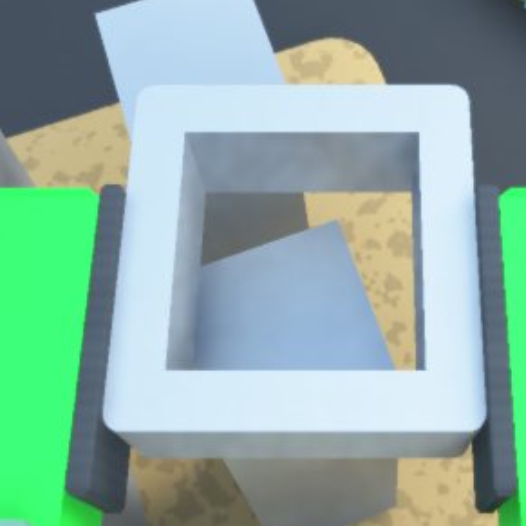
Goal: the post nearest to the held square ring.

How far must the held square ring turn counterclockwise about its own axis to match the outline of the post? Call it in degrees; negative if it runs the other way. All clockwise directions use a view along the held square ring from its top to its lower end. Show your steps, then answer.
Across its lower end, its midline runs from (150, 293) to (461, 293)
Matched to the post, that would run from (155, 348) to (449, 242)
So it's rolled about 20° clockwise
=> 20
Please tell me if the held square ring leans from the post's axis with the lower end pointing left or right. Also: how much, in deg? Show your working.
Lower end at (306, 293)
10 mm back along its center line: (301, 263)
If it were straight, that would be at (299, 256)
The difference has a component of 0.6 px right
At about 10.87 px/mm, that's 0.6 / 10.87 = 0.1 mm
Its top leans asin(0.1 / 10) = 1° that way, so its lower end points left
=> left, 1 degree
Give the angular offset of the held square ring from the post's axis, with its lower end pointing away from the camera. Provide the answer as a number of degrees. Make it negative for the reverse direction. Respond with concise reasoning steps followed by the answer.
If it were straight, the held square ring would be seen about 20° from end-on
It's seen about 16° from end-on
Its top leans 20 - 16 = 4° closer to the camera, so its lower end points farther from the camera
=> 4
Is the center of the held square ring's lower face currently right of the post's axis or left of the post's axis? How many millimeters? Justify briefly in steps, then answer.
Lower end at (306, 293), post at (281, 328)
Gap along the axis ≈ 3.0 mm
Pushed straight on, it lands at (308, 304)
Its miss has a component of 30.7 px right
Scale that way ≈ 9.86 px/mm
Offset = 30.7 / 9.86 = 3.1 mm
=> right, 3.1 mm
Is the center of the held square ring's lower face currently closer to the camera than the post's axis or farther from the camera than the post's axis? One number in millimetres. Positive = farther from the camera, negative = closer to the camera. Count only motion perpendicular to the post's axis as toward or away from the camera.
1.9
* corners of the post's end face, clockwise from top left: (169, 277), (337, 218), (401, 383), (219, 452)
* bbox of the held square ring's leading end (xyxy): [135, 150, 469, 458]
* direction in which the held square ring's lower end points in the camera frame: [0.00, 0.48, 0.88]
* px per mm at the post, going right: 9.9
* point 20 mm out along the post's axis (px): (262, 253)
